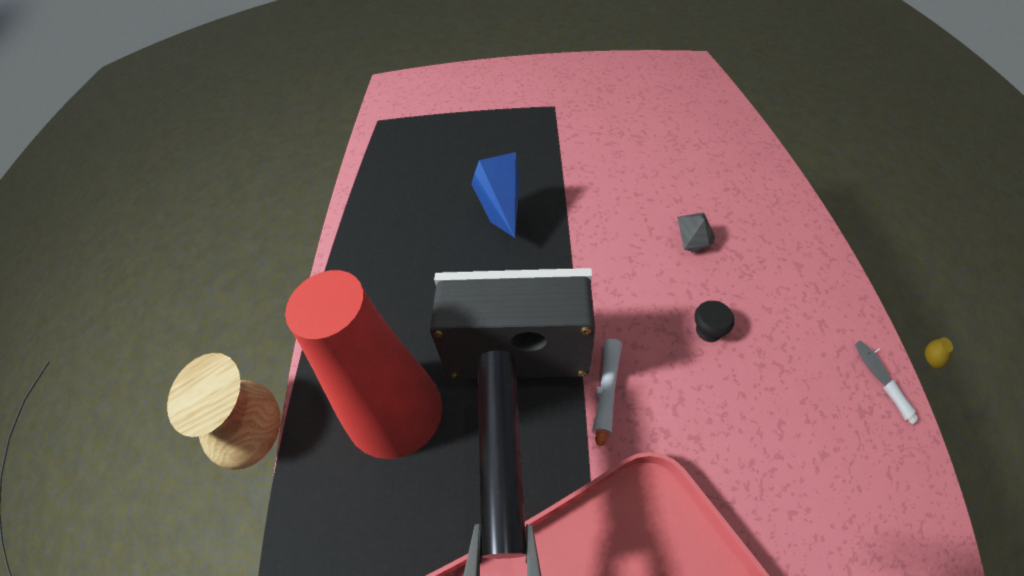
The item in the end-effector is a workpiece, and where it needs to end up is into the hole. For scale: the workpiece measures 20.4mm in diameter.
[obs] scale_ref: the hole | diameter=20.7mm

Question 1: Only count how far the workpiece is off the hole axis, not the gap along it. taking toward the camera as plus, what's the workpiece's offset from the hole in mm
+8.5 mm
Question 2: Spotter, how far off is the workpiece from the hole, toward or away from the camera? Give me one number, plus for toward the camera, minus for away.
+8.5 mm
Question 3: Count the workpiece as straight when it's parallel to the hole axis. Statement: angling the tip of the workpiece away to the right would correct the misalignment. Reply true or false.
true
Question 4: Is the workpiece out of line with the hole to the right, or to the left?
left
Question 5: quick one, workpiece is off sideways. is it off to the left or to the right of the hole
to the left
